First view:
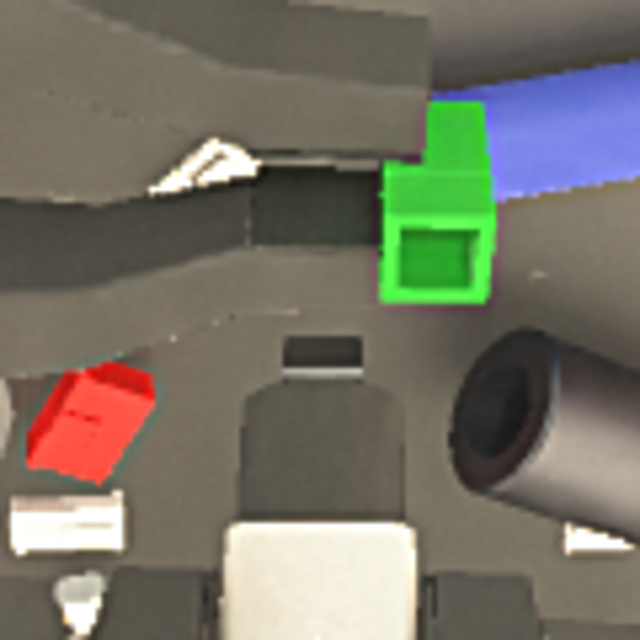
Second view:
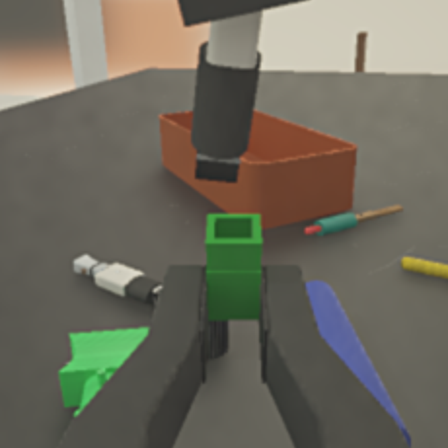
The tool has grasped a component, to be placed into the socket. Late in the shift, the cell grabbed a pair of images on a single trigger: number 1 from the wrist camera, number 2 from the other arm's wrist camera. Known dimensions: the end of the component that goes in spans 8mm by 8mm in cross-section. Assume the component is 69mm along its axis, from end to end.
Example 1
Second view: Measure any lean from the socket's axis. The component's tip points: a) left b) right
a
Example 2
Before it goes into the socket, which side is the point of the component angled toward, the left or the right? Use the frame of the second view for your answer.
It's angled toward the left.
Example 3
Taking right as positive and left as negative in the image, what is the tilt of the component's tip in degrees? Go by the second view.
-7.2°
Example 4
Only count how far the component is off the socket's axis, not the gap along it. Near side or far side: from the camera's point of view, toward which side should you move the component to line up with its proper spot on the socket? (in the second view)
Far side
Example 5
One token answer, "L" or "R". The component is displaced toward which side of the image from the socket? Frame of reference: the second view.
L
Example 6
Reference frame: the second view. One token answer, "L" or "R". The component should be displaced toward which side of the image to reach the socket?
R
